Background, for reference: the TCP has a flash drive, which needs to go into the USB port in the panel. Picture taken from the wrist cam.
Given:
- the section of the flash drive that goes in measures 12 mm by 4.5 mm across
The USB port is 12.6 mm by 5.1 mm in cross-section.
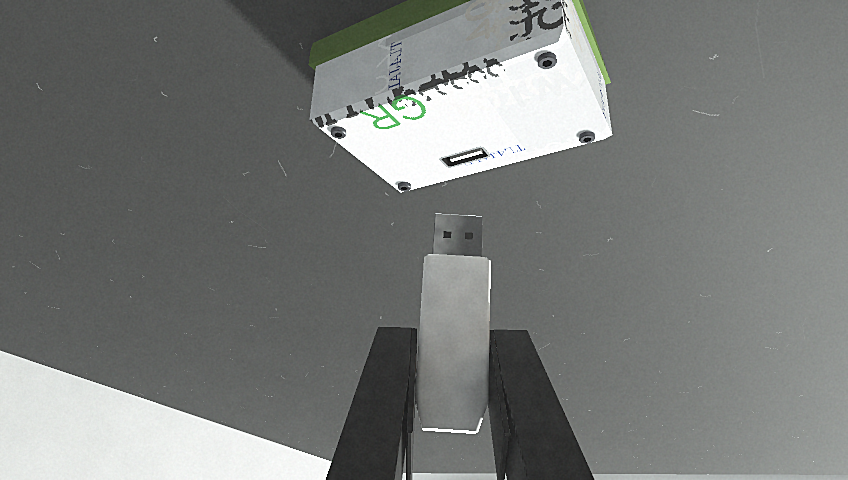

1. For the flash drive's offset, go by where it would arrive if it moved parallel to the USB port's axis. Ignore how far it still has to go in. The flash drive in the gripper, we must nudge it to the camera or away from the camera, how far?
Away from the camera, 8 mm.
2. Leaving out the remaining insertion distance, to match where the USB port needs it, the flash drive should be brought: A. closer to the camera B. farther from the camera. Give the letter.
B
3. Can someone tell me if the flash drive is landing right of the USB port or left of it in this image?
It's landing left of it.
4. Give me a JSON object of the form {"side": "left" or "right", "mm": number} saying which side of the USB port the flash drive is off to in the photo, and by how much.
{"side": "left", "mm": 2}
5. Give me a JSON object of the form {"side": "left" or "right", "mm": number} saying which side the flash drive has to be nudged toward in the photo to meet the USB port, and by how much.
{"side": "right", "mm": 2}
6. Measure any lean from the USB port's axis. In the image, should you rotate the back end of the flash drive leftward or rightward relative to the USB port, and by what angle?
Rightward, 2.5°
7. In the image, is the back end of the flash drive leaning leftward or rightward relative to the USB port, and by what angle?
Leftward, 2.5°
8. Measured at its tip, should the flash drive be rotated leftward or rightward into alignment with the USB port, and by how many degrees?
Leftward, 2.5°
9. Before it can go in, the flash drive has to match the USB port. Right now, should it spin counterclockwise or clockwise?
counterclockwise
